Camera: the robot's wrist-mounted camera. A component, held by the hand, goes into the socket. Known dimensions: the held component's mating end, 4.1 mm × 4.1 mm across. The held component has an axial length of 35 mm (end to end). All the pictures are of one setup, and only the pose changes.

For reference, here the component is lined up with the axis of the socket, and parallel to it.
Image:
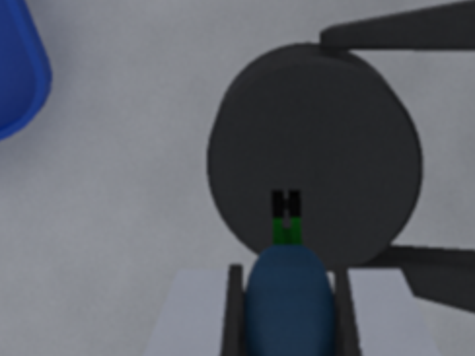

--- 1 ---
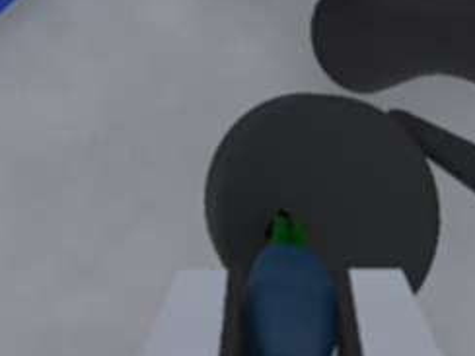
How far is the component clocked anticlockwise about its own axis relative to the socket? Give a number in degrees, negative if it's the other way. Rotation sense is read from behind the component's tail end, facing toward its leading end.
26

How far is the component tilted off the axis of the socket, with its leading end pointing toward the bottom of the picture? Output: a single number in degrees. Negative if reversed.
-11
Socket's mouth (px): (284, 231)

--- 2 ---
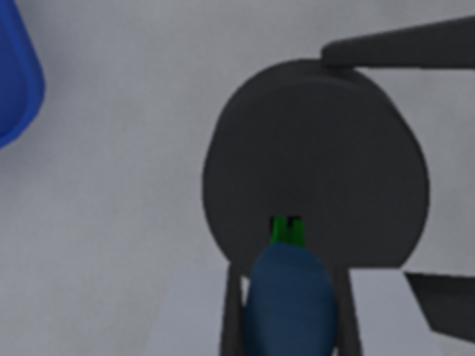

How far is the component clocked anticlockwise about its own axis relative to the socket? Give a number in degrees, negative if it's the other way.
-13

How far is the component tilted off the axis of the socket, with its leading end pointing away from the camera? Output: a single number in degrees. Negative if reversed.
0
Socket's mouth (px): (285, 231)

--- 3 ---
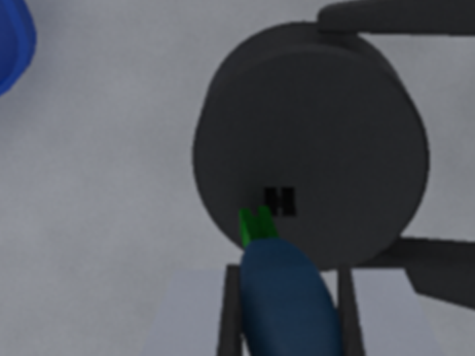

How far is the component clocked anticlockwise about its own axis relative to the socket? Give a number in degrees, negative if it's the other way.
0

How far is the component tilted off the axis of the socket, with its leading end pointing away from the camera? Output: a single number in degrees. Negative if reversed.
1
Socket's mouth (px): (279, 202)

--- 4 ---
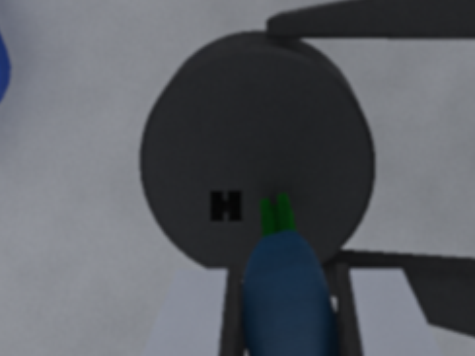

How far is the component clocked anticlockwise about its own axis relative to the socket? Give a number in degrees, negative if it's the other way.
15

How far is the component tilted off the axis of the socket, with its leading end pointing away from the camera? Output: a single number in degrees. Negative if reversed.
-9
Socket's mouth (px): (225, 206)

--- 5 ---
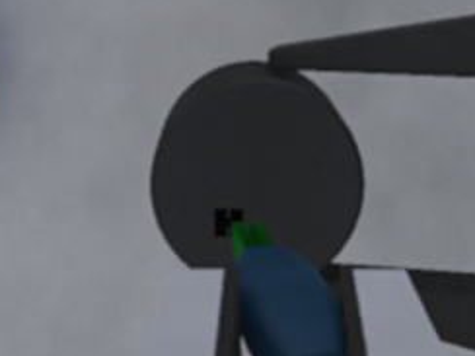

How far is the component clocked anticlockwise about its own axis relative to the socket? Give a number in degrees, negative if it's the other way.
2

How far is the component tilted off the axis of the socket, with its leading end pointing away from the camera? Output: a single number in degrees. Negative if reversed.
0
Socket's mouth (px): (228, 223)

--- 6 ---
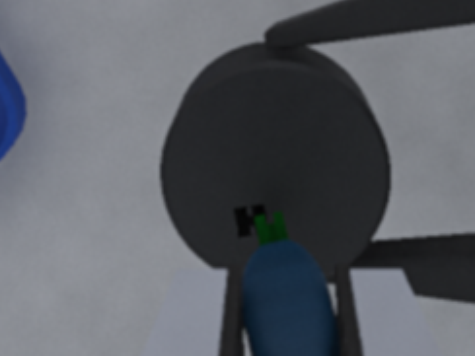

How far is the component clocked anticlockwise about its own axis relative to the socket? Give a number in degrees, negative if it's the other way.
2

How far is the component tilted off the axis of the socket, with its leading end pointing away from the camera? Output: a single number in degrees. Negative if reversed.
1
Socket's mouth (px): (251, 221)

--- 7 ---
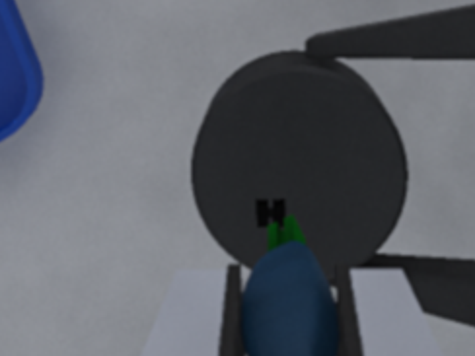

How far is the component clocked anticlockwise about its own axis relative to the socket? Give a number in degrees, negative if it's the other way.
25

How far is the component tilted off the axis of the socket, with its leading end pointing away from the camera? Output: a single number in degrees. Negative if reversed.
0
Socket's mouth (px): (270, 213)
